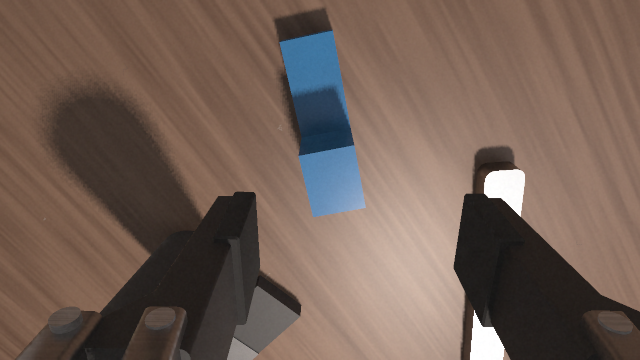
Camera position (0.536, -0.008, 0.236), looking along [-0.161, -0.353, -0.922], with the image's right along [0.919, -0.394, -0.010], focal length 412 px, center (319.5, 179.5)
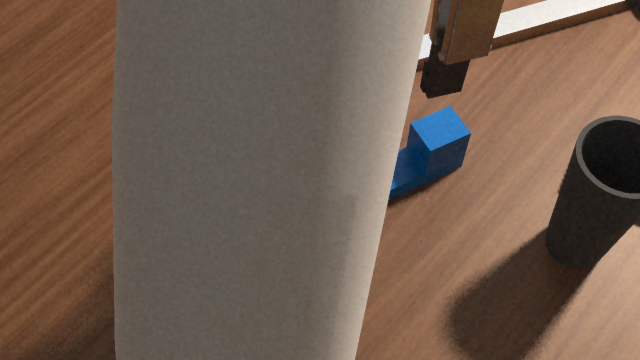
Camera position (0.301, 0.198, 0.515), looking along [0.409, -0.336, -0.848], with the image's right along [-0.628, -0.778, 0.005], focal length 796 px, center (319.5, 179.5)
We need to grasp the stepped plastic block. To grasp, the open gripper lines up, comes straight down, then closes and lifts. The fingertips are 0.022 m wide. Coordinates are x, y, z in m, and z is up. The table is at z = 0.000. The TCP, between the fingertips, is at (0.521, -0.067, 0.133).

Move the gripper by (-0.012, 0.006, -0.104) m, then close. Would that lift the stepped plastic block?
Yes.

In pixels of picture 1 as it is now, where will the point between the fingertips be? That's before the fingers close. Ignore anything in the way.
(316, 129)

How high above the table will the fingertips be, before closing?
0.028 m

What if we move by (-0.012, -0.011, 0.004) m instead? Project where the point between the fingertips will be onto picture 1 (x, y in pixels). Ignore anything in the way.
(334, 282)

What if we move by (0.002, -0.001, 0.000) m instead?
(365, 230)
